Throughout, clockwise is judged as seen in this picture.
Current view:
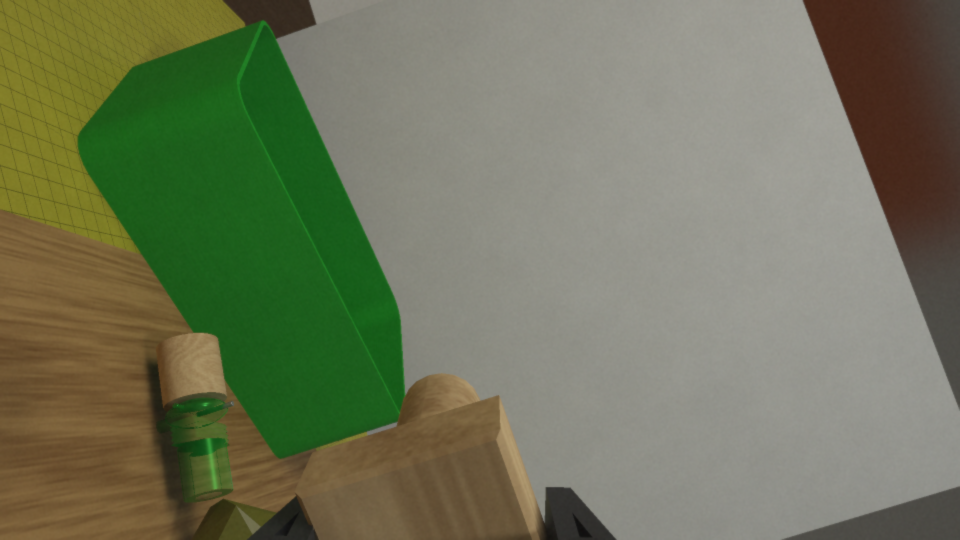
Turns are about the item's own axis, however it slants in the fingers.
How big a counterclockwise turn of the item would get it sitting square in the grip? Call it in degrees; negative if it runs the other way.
-19

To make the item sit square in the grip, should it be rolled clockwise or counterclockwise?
clockwise
